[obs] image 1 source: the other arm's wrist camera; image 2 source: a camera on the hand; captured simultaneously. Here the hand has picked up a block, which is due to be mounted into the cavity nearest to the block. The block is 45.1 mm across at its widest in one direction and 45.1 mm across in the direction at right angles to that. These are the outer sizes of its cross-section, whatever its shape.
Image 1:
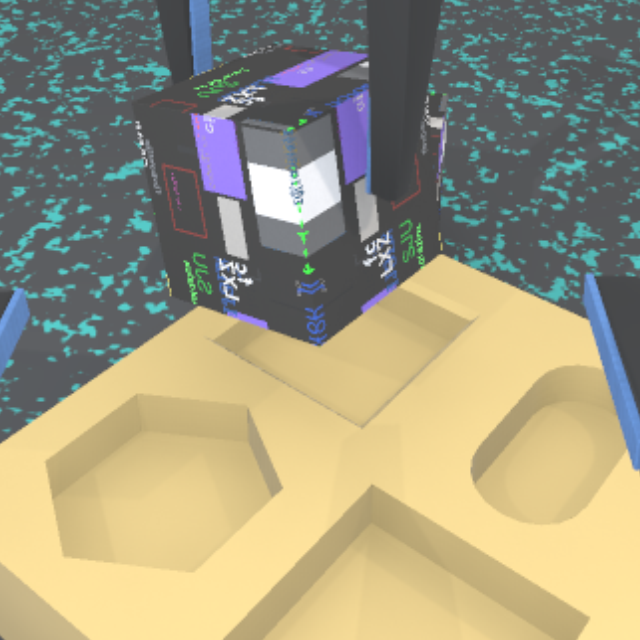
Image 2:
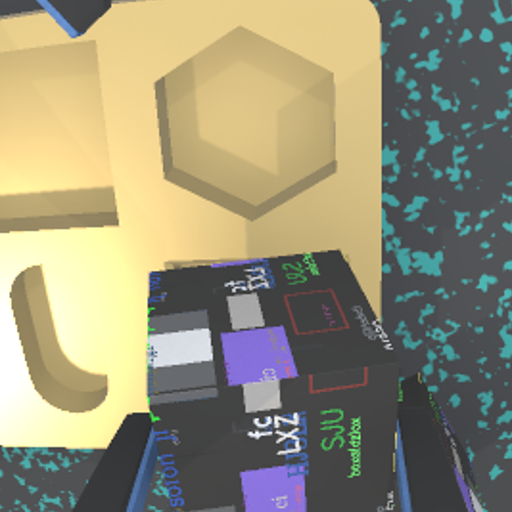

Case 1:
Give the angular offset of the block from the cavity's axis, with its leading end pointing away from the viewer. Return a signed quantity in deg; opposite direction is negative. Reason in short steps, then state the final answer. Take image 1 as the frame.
Leading end at (308, 274)
30 mm back along its center line: (290, 156)
If it were straight, that would be at (307, 165)
The difference has a component of 11.2 px away from the viewer
At about 2.35 px/mm, that's 11.2 / 2.35 = 4.8 mm
Its tail end leans asin(4.8 / 30) = 9° that way, so its leading end points toward the viewer
So: -9
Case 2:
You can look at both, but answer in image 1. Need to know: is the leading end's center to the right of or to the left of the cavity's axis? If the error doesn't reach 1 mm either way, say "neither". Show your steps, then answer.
Leading end at (308, 274), cavity at (344, 324)
Gap along the axis ≈ 23.6 mm
Pushed straight in, it lands at (308, 351)
Its miss has a component of 35.2 px to the left
Scale that way ≈ 4.02 px/mm
Offset = 35.2 / 4.02 = 8.8 mm
So: Left
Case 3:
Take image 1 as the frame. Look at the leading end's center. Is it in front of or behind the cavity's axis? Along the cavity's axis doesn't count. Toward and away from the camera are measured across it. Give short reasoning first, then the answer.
Image 1: leading end at (308, 274), cavity at (344, 324)
Image 2: leading end at (252, 341), cavity at (261, 338)
Let g be the gap along the axis, d the offset away from image 1's camera, and s the offset to the right in image 1
s ≈ -8.8 mm
In image 1 it looks 11.4 mm out along the axis: 0.76 g + 0.65 d + 0.01 s = 11.4
In image 2 it looks -2.1 mm across the axis (right is positive): 0.77 d - 0.64 s = -2.1
Solving: g = 23.7 mm, d = -10.0 mm
So: In front
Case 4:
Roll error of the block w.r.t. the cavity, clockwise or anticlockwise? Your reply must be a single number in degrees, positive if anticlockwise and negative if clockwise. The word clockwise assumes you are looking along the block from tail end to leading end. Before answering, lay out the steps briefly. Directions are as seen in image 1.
Across its leading end, its midline runs from (239, 254) to (385, 296)
Matched to the cavity, that would run from (239, 254) to (385, 296)
So it's rolled about 0°
So: 0
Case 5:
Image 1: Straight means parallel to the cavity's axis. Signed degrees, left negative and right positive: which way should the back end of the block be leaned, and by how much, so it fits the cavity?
+7°
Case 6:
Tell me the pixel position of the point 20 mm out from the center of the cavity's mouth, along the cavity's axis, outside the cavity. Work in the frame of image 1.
(344, 261)
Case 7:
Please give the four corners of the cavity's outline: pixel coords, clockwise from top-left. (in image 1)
(212, 334), (330, 248), (471, 315), (361, 419)
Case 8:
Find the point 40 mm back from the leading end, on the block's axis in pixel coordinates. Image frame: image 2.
(276, 446)
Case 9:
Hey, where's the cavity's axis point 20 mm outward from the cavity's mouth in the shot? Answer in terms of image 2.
(256, 377)
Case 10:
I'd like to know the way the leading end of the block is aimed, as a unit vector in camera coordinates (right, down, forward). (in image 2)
[-0.20, -0.50, 0.84]
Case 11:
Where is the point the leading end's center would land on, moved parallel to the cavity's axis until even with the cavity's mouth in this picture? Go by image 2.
(260, 297)
